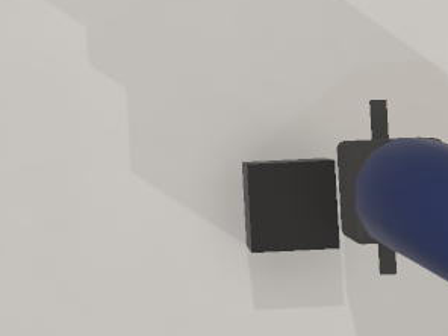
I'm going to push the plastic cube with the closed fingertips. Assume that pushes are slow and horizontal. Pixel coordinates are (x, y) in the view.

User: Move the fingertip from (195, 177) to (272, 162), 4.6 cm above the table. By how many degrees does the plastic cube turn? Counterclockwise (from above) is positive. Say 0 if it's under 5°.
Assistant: -25
